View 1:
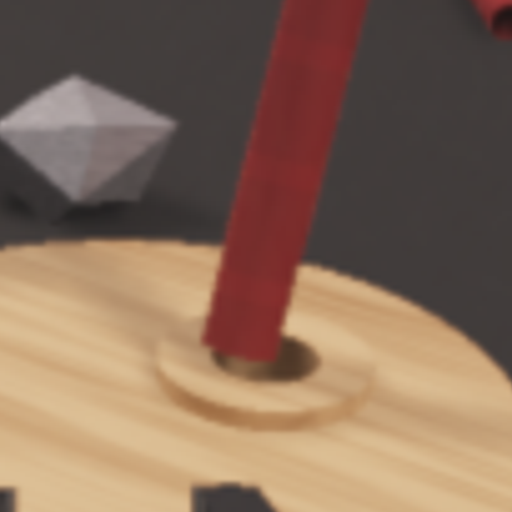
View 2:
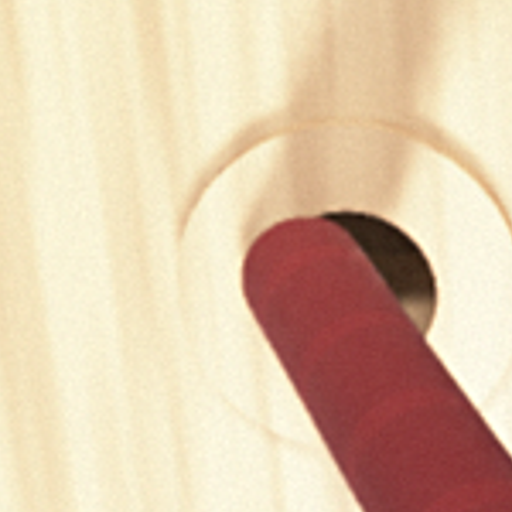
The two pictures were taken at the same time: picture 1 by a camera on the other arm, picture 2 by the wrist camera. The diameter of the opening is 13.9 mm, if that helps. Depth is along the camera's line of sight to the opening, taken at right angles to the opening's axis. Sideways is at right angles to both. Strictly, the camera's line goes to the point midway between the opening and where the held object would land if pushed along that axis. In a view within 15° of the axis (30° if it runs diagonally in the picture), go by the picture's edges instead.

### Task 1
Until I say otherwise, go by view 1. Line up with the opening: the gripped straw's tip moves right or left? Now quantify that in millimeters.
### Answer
right, 3.6 mm
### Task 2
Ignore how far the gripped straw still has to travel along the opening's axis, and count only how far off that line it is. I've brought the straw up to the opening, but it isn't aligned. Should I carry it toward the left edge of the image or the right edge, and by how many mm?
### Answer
The right edge, 3.6 mm
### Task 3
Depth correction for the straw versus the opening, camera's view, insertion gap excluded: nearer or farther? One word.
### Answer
farther
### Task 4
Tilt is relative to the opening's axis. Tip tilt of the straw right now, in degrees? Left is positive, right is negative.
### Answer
+10°
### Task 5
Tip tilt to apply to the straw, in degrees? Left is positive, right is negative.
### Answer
-10°
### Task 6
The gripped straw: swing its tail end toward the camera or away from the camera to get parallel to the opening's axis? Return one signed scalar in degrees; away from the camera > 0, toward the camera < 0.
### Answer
-16
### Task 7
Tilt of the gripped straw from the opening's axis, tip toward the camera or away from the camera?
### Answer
toward
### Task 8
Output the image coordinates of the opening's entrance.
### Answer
x=266, y=357
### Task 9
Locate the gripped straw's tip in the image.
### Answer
x=238, y=350
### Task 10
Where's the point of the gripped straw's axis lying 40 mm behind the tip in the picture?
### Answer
x=317, y=36
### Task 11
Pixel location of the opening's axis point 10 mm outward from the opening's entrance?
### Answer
x=271, y=286
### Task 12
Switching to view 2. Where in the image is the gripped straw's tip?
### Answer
x=302, y=276
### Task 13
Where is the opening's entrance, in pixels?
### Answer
x=350, y=293
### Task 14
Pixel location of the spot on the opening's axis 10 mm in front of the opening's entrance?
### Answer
x=336, y=338
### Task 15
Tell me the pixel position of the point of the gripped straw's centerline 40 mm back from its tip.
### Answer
x=433, y=479
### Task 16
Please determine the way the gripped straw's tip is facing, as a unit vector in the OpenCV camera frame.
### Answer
[-0.37, -0.39, 0.85]
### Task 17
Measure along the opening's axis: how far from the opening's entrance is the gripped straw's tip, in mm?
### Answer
1.7 mm
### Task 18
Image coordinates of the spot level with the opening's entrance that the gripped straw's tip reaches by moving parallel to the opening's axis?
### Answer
x=305, y=268
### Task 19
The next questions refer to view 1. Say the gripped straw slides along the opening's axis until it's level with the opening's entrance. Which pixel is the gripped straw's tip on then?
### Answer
x=237, y=362
